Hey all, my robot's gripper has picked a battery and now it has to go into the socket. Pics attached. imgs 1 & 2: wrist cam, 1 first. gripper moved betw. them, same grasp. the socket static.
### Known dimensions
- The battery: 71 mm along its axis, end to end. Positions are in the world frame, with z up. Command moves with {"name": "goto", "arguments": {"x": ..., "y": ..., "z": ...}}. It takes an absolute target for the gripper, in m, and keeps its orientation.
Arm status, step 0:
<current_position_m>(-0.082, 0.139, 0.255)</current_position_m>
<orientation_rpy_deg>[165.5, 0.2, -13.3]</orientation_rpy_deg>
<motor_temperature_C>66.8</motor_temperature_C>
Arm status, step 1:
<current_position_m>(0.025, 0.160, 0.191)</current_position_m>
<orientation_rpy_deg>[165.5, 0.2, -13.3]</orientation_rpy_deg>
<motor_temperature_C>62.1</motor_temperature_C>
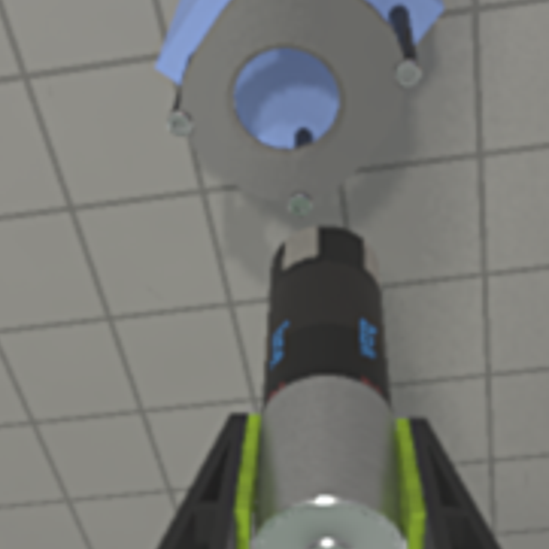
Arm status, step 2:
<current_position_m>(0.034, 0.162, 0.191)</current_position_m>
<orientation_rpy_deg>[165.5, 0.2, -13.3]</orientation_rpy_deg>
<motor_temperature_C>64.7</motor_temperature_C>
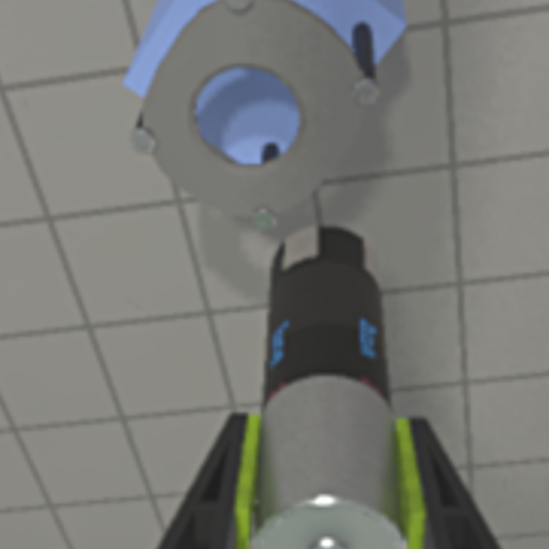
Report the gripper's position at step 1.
(0.025, 0.160, 0.191)
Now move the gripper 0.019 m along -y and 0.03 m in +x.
{"name": "goto", "arguments": {"x": 0.064, "y": 0.143, "z": 0.191}}
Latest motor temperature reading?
64.7 C
